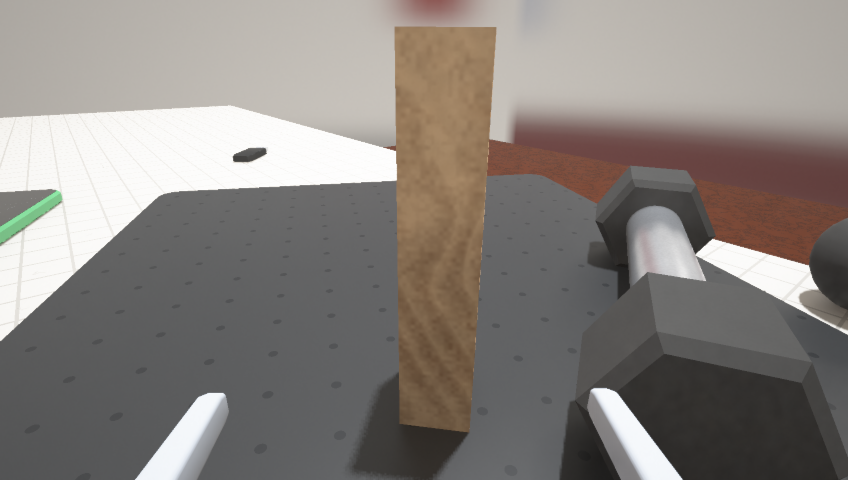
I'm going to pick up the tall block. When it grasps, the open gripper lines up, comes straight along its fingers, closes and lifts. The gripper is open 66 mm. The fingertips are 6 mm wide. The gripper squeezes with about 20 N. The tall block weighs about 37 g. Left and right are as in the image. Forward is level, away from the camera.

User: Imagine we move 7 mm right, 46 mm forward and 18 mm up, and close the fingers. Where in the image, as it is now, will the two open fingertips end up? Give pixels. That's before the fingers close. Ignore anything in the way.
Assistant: (315, 223) and (564, 223)

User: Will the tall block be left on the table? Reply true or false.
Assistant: false

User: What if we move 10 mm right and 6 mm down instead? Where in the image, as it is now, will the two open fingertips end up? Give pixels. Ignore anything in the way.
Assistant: (286, 427) and (636, 422)

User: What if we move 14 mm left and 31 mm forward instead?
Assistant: (223, 311) and (491, 309)
